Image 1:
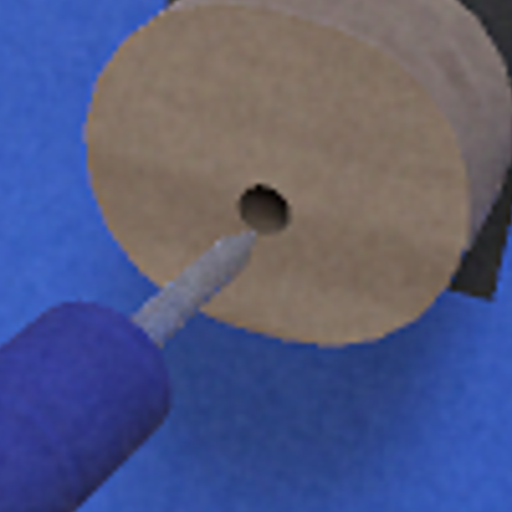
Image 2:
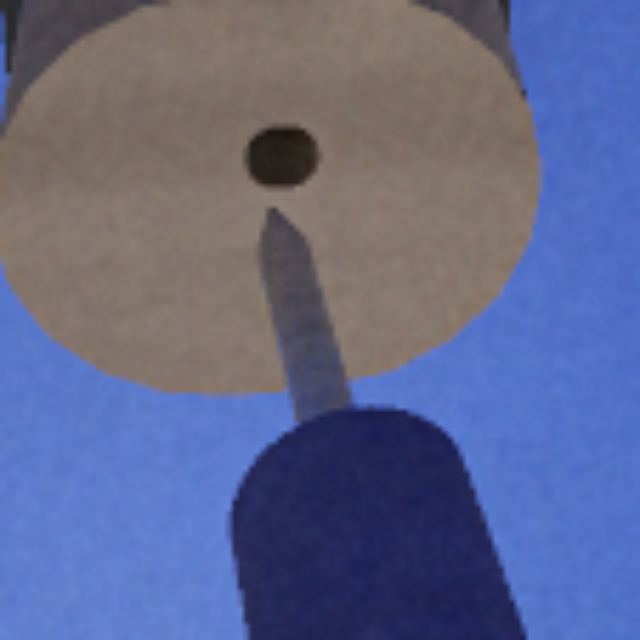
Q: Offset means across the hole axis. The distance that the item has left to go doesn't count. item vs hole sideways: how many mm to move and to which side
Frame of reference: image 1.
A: 0.7 mm, left

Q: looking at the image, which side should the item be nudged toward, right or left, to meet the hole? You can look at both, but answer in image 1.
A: left

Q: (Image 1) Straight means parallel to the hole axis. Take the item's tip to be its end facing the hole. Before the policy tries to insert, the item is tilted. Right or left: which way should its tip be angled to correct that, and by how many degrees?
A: Left, 6.4 degrees

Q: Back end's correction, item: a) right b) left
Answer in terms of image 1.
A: a
